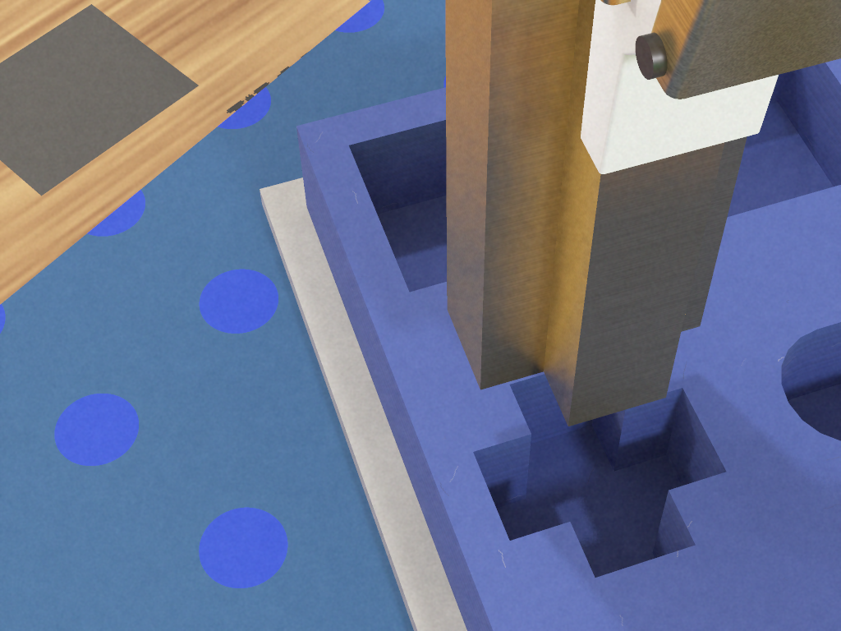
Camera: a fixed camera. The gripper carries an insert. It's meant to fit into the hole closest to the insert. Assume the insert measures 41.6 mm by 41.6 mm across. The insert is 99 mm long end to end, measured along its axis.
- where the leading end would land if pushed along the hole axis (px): (564, 389)
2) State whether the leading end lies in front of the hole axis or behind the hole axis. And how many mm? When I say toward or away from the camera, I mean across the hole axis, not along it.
behind, 14.8 mm
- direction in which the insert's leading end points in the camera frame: [0.02, 0.57, 0.82]
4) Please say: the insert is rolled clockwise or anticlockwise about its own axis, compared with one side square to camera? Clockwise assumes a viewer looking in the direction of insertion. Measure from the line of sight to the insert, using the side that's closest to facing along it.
anticlockwise
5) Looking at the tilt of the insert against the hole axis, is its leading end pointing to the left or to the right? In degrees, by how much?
0.0°
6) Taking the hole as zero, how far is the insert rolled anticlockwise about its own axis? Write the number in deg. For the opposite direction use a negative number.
-0.6
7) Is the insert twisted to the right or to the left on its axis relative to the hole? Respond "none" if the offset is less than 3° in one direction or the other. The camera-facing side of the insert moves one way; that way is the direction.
none
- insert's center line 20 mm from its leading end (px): (580, 250)
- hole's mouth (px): (599, 461)
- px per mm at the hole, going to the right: 5.4
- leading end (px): (572, 317)
